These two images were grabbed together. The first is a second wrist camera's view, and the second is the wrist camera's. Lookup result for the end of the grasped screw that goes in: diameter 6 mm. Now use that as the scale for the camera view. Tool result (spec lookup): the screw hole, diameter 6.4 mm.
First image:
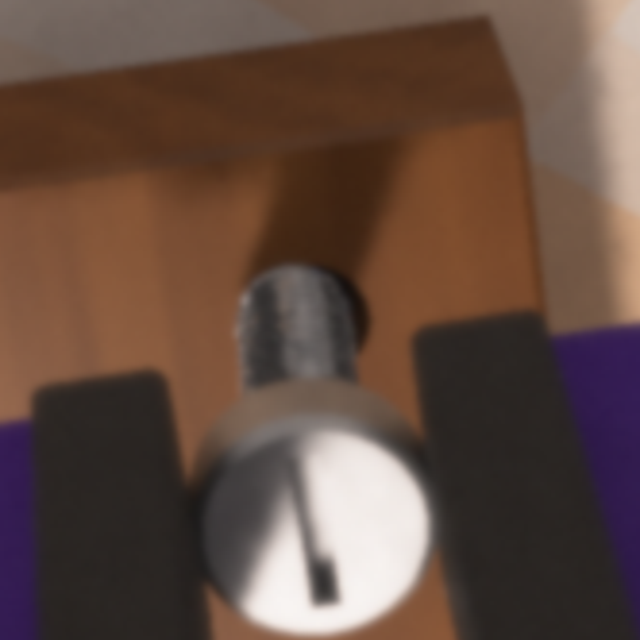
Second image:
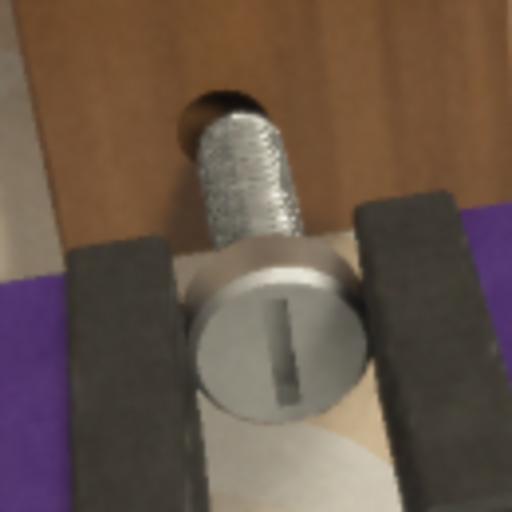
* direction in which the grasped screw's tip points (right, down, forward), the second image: [-0.16, -0.57, 0.81]
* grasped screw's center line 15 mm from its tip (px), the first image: (305, 440)
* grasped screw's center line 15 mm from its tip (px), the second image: (263, 266)
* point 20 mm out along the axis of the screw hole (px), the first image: (338, 477)
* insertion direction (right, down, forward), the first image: [-0.12, -0.43, 0.90]
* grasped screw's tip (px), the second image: (239, 149)
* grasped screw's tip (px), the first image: (292, 316)
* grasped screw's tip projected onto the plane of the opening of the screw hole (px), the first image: (291, 308)
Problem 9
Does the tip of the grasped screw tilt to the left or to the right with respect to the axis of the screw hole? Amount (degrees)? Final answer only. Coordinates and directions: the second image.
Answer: left, 1 deg
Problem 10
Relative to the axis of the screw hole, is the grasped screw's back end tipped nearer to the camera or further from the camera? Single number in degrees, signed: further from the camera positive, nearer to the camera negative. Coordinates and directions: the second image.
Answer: -2
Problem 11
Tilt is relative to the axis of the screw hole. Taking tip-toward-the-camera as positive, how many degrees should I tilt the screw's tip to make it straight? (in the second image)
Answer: 2 degrees
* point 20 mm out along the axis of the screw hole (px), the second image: (248, 298)
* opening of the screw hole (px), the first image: (310, 322)
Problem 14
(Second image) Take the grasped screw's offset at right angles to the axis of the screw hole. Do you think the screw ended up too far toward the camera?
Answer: No
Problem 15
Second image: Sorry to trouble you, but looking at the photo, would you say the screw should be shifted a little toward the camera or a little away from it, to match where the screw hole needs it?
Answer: toward
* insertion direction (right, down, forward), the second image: [-0.14, -0.60, 0.79]
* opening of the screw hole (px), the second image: (223, 130)
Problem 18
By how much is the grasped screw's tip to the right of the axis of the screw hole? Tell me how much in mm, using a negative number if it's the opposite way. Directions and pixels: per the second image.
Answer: +0.9
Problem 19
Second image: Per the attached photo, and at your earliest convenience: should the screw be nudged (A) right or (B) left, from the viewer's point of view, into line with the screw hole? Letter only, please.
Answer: B
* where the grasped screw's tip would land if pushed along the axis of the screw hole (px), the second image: (238, 140)
